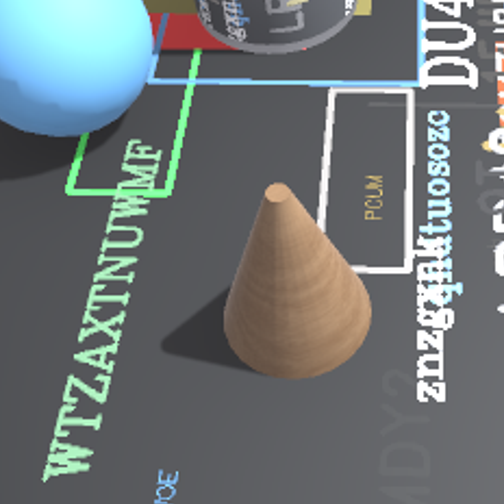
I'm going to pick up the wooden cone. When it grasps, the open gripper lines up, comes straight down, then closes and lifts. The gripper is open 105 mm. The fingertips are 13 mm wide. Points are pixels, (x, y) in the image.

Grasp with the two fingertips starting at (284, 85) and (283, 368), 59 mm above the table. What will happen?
It's held firmly, and lifts cleanly.
